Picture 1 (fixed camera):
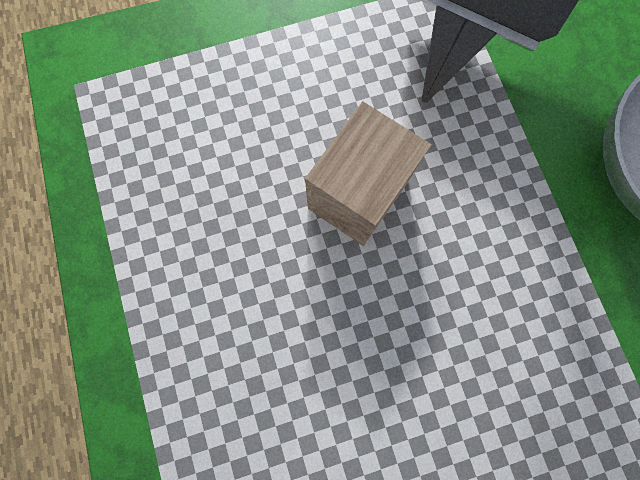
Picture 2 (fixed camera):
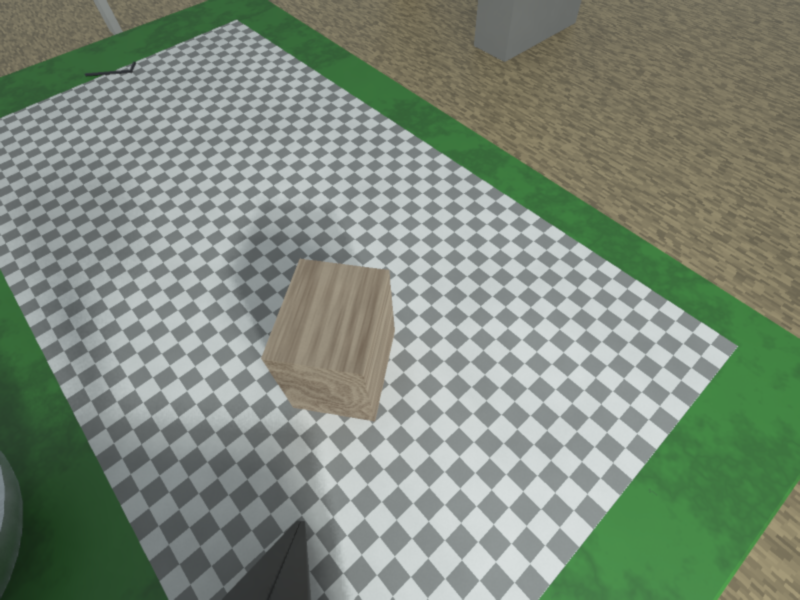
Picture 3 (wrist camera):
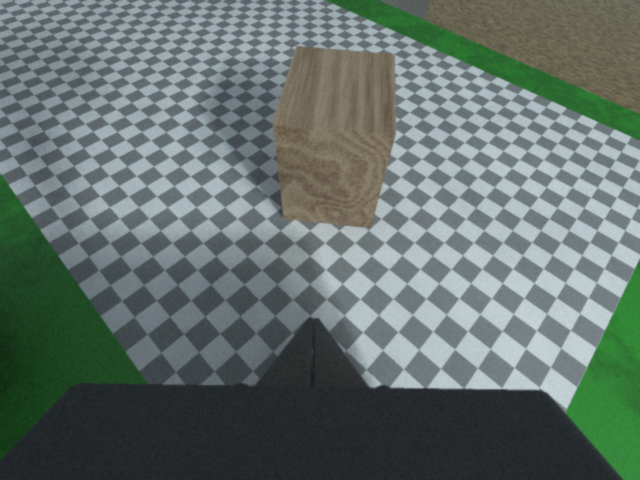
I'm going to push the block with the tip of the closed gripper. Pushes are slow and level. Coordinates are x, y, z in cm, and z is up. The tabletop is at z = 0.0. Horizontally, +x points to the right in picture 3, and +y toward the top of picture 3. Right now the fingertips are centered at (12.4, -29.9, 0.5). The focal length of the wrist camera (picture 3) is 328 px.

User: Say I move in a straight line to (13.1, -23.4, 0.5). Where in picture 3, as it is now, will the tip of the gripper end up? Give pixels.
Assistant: (327, 208)

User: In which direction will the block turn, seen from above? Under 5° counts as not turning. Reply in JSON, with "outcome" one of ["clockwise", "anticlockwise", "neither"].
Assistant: {"outcome": "neither"}
